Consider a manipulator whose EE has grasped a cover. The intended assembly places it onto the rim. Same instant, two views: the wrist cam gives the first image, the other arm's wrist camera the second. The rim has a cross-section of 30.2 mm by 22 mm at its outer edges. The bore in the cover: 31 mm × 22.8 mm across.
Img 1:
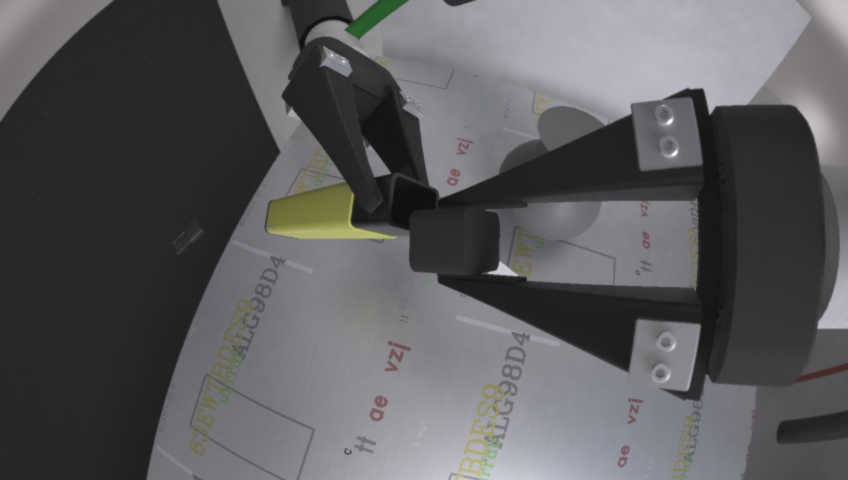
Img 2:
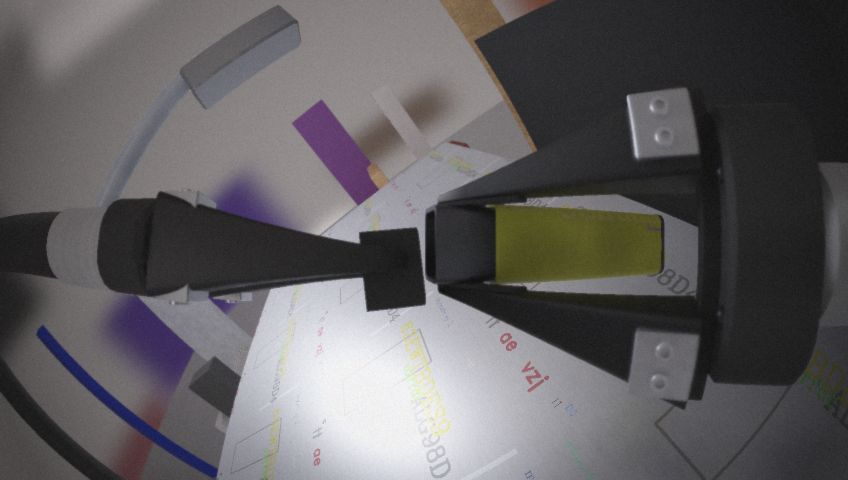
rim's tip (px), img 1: (415, 205)
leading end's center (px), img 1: (432, 241)
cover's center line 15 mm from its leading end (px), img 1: (463, 241)
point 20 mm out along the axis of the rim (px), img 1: (454, 202)
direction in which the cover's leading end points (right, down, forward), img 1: [-0.81, -0.01, 0.59]
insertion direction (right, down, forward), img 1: [-0.75, -0.01, 0.66]
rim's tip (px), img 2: (430, 244)
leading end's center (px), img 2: (417, 267)
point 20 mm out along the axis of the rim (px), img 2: (380, 244)
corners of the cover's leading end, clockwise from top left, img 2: (418, 225), (427, 305), (417, 303), (409, 235)
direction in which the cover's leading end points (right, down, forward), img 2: [0.98, -0.09, 0.19]
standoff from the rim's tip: 2.9 mm
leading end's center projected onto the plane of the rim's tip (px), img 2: (424, 267)
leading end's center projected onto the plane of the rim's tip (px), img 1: (427, 241)

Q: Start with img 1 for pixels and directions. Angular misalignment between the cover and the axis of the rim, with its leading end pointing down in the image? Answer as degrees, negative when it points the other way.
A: 0

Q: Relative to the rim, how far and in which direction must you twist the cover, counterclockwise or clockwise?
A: Twist it 9° clockwise.

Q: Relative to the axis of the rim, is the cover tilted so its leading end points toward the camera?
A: yes

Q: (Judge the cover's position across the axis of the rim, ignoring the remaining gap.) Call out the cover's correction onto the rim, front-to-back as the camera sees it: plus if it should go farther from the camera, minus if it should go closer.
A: -6.9 mm

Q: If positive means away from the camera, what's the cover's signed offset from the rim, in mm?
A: +6.9 mm
